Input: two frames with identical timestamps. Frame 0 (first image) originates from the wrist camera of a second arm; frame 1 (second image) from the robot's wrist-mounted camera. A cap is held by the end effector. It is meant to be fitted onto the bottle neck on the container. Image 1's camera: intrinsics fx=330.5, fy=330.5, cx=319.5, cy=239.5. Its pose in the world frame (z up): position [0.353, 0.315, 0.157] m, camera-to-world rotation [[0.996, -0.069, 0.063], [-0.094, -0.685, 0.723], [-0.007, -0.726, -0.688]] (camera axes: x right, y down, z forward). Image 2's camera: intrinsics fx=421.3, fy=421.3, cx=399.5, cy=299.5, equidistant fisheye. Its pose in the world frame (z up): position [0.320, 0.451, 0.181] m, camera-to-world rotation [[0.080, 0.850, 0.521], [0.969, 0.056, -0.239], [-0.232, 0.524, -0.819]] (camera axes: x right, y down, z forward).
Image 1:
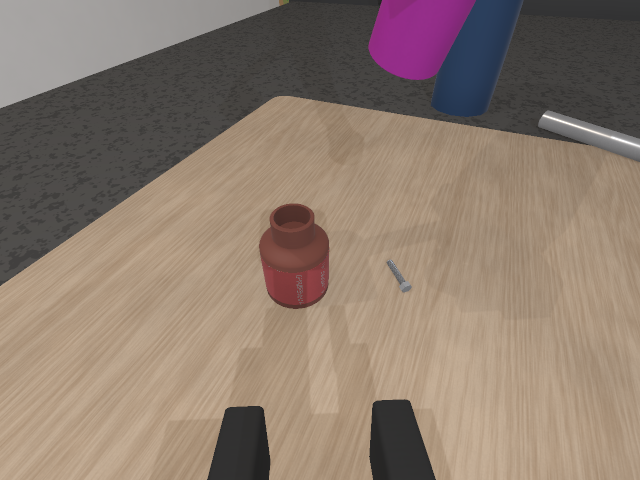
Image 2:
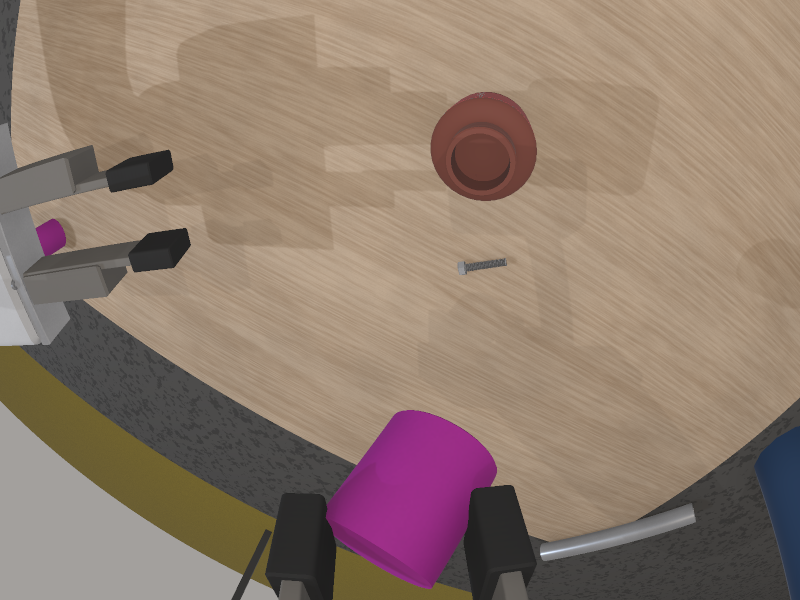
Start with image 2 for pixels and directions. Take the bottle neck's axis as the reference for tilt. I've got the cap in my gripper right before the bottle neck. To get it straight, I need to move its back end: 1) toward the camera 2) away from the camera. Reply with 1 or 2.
1
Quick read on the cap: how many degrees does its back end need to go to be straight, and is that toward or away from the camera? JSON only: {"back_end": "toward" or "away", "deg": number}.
{"back_end": "toward", "deg": 12}
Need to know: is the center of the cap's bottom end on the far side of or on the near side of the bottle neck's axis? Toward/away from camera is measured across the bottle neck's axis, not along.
far side
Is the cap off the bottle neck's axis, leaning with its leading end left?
no
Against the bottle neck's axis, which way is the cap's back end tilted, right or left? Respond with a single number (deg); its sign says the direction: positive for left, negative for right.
17
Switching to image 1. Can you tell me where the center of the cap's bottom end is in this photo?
(404, 55)
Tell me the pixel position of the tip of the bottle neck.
(292, 216)
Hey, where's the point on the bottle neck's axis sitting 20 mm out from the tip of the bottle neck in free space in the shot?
(289, 182)
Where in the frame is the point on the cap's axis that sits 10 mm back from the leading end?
(416, 26)
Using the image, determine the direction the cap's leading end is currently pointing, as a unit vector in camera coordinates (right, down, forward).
[-0.17, 0.46, 0.87]
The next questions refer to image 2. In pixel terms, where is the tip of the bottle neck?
(480, 162)
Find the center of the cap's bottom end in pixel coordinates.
(442, 448)
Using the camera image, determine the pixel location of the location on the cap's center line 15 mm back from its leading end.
(407, 503)
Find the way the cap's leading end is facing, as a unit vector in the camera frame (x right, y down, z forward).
[0.52, -0.60, 0.61]
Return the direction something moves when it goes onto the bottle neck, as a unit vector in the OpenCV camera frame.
[0.23, -0.52, 0.82]
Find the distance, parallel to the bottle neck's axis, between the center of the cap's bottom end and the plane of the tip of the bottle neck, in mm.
72 mm
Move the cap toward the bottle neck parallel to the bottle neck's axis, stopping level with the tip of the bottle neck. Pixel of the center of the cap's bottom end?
(473, 286)
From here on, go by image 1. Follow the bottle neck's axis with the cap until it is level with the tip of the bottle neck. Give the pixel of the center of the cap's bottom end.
(380, 213)
